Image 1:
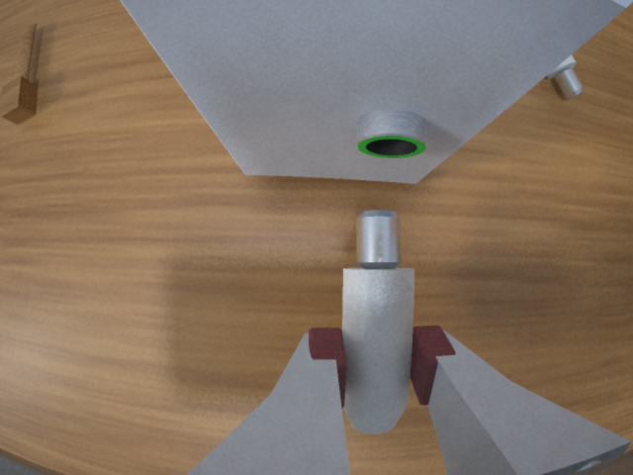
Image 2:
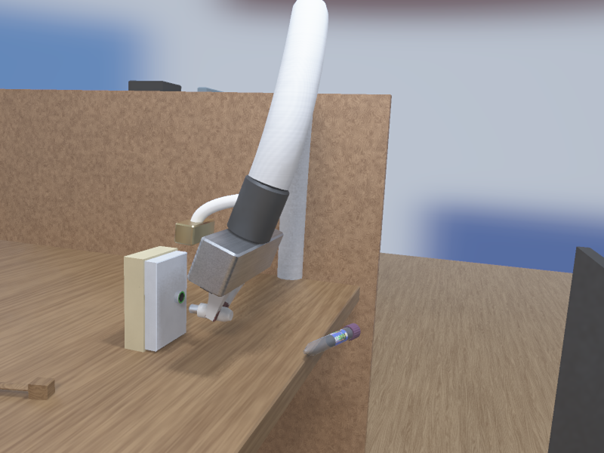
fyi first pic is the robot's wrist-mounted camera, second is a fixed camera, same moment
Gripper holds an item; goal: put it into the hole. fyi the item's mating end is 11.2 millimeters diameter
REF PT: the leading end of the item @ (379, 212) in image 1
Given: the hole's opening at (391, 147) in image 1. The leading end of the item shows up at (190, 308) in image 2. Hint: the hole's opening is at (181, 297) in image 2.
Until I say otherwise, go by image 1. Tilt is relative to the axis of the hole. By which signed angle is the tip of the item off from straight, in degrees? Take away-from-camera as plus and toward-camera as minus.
-2°
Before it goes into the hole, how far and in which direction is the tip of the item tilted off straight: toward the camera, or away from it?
2° toward the camera
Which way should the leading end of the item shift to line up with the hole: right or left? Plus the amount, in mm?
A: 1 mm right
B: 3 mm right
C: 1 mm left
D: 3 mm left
B
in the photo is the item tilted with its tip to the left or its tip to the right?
left
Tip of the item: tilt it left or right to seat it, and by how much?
Right by 2°
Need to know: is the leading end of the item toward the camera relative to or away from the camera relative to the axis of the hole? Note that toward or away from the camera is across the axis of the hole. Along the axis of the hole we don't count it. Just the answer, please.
away
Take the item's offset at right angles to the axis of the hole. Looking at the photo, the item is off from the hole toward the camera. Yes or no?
No
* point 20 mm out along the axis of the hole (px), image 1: (390, 237)
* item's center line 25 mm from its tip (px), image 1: (378, 312)
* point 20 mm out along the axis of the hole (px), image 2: (195, 299)
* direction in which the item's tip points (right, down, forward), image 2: [-0.95, -0.12, 0.28]
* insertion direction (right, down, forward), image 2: [-0.94, -0.10, 0.32]
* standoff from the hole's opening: 13 mm
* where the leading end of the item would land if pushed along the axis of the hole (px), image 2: (181, 306)
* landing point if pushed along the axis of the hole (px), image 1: (379, 162)
